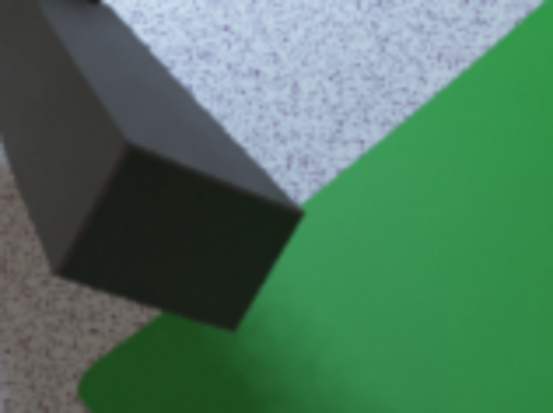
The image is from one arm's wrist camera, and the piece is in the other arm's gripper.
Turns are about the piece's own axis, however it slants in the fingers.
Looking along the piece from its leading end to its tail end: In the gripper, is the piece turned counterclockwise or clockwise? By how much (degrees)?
11.1 degrees counterclockwise
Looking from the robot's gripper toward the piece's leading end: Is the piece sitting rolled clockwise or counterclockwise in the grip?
clockwise
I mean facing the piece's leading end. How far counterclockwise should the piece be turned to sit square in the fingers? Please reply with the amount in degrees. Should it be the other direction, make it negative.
-11.1
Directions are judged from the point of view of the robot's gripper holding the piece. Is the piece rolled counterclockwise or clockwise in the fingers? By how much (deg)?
11.1 degrees clockwise
